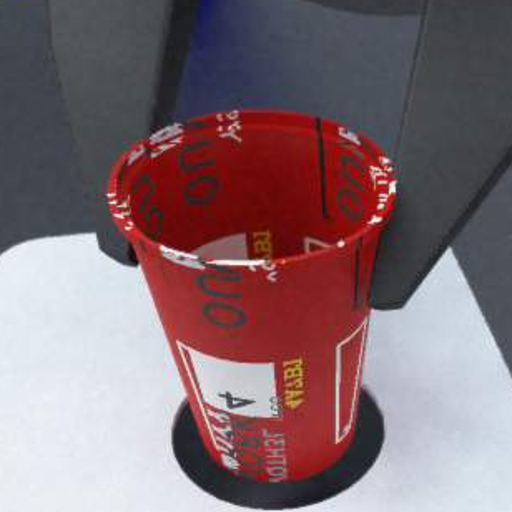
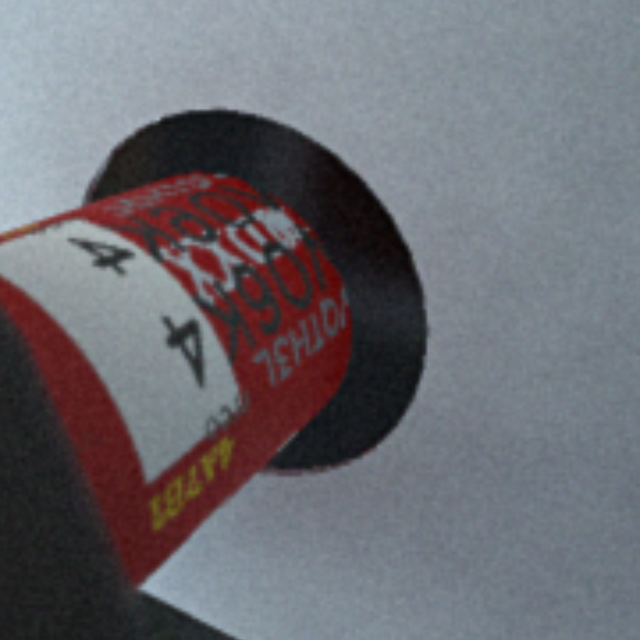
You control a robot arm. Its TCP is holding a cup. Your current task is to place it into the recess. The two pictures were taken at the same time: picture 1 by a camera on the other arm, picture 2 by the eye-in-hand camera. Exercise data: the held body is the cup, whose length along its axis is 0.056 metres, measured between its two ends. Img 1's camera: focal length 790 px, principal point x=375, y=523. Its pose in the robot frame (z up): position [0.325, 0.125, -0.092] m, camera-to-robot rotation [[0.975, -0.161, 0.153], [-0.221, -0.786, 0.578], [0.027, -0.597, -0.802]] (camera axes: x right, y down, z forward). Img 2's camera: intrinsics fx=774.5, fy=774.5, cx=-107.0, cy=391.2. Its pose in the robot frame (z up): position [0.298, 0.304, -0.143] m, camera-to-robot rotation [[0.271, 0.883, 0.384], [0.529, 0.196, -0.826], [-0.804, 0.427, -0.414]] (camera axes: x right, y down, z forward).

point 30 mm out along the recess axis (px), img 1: x=267, y=314
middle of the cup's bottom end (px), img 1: x=278, y=423
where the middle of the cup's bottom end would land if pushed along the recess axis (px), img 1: x=279, y=426
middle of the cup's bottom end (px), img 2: x=212, y=309
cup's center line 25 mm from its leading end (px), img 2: x=63, y=398
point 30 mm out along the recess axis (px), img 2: x=35, y=415
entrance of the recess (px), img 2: x=217, y=306
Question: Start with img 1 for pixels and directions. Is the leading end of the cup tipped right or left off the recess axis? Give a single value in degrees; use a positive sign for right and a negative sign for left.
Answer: 0
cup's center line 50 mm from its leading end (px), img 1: x=257, y=212
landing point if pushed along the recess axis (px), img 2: x=217, y=306
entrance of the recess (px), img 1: x=279, y=426
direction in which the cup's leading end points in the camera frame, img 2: [0.80, -0.43, 0.41]
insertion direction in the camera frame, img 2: [0.80, -0.43, 0.41]
